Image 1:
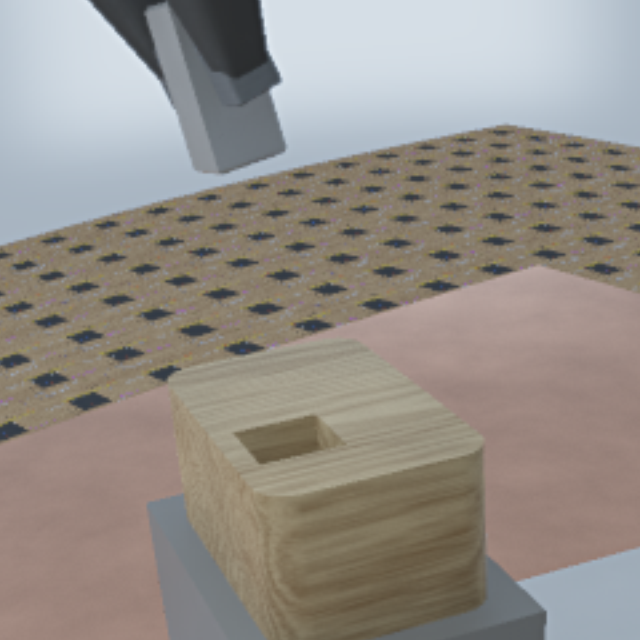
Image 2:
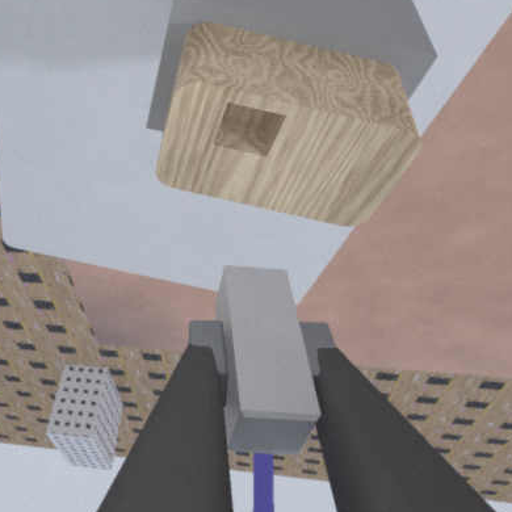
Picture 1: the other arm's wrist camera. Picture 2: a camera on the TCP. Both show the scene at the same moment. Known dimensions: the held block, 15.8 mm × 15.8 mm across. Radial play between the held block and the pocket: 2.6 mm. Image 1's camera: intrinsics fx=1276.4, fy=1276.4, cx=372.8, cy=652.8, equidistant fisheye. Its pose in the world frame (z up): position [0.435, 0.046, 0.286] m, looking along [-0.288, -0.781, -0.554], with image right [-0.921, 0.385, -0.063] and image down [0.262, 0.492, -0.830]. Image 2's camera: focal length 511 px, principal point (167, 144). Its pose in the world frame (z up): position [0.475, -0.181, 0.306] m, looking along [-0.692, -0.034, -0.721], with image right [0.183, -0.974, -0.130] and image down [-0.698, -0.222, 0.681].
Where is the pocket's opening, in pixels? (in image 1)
(288, 438)

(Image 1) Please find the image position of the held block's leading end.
(240, 162)

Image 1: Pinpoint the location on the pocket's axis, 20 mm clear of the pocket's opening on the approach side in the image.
(280, 358)

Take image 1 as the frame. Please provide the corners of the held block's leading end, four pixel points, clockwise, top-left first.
(200, 172), (257, 151), (282, 153), (222, 174)

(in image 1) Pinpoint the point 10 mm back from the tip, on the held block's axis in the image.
(227, 118)

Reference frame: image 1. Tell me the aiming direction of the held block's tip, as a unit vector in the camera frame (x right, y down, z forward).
[0.25, 0.82, 0.52]

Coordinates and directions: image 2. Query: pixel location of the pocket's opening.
(248, 130)

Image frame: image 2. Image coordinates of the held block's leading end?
(249, 285)

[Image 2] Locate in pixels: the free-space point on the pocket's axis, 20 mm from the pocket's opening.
(247, 170)

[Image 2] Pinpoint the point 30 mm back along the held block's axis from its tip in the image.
(266, 398)

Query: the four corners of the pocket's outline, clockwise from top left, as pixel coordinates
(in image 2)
(227, 102), (286, 115), (267, 156), (212, 144)

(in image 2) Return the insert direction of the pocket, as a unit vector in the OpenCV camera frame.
[0.13, -0.68, 0.72]

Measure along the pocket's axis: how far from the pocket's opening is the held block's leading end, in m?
0.066 m

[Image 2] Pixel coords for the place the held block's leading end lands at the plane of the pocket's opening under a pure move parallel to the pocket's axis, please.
(252, 121)

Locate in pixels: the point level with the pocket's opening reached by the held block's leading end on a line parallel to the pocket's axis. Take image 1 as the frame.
(270, 442)

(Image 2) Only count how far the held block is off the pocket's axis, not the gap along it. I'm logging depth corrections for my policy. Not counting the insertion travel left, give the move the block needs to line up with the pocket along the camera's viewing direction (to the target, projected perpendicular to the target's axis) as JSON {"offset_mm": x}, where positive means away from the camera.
{"offset_mm": 4}

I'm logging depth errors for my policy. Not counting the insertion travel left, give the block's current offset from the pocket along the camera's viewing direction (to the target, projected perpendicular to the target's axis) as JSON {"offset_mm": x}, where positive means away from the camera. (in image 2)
{"offset_mm": -4}

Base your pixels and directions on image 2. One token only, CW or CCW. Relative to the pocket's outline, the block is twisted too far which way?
CCW

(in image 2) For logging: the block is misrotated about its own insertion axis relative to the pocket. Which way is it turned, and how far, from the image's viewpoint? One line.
counterclockwise 5 degrees

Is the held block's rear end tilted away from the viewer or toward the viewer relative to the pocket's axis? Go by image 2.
Toward

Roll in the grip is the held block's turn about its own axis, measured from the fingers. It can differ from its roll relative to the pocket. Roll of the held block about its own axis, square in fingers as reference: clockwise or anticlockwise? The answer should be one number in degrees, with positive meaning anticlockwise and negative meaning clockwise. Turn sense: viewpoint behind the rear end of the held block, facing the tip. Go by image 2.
-6

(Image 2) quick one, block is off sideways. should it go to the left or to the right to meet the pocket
to the left

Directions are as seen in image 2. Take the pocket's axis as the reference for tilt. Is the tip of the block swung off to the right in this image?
No.

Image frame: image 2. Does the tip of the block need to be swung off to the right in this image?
Yes.

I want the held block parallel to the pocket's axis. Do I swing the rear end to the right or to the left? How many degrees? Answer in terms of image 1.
Right, 11°

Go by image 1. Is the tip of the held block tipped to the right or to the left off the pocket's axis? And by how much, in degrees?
Right, 11°
